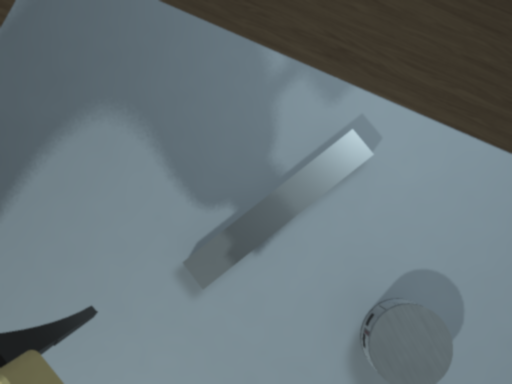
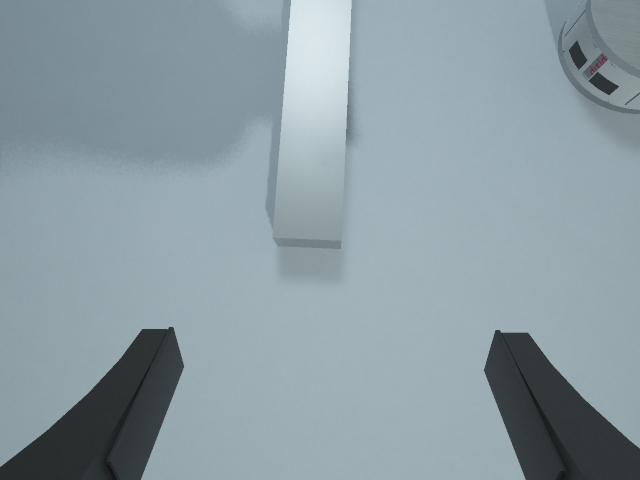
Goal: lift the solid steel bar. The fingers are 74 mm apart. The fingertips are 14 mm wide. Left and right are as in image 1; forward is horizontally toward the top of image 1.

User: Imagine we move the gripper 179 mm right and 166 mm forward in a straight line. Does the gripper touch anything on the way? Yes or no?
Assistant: No
